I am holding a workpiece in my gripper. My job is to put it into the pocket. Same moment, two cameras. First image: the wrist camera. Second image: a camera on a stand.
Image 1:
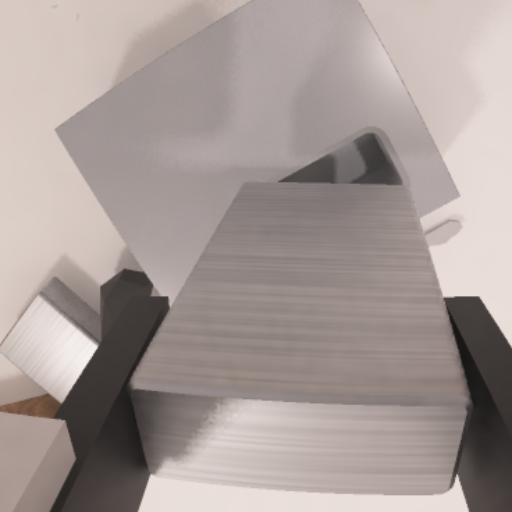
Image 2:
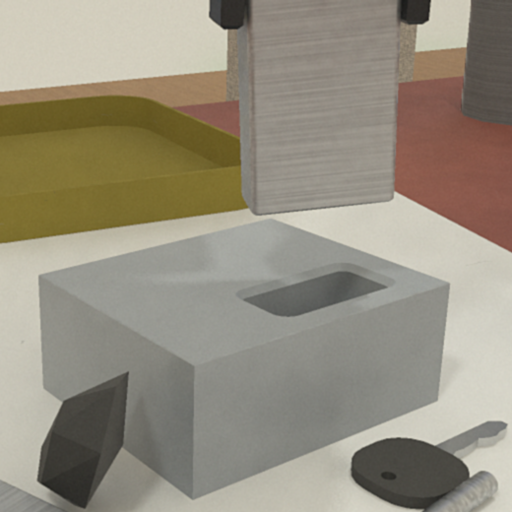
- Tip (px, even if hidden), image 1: [325, 216]
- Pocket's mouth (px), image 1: [326, 195]
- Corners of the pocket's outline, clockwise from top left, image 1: [244, 201], [375, 129], [407, 189], [278, 257]
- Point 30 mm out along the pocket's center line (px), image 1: [330, 228]
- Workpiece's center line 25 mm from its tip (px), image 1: [319, 262]
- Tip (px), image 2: [316, 198]
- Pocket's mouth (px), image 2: [316, 288]
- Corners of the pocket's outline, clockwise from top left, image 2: [237, 293], [344, 263], [393, 282], [285, 315]
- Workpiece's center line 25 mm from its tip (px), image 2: [316, 112]
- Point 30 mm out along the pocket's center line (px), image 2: [322, 187]
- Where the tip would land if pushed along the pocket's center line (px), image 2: [311, 285]
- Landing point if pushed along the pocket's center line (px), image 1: [322, 189]

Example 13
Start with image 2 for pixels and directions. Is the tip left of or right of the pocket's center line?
Left

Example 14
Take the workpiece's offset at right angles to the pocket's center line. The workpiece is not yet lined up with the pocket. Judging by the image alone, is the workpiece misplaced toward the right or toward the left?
Toward the left

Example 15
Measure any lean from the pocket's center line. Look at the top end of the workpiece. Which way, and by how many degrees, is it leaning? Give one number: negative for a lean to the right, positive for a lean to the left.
+3°

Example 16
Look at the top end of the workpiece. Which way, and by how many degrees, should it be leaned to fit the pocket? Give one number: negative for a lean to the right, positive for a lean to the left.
-3°

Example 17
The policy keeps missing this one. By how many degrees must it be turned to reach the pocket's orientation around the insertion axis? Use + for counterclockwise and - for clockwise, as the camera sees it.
29°

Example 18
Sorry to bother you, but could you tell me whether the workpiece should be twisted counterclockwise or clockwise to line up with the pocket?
Counterclockwise

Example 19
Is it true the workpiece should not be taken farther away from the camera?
Yes

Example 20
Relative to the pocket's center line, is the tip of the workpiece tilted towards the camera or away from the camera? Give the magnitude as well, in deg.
5° away

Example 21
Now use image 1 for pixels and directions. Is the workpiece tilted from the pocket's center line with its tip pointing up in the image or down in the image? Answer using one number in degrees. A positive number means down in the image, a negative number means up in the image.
-4

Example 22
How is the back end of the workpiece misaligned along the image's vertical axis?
Tilted down
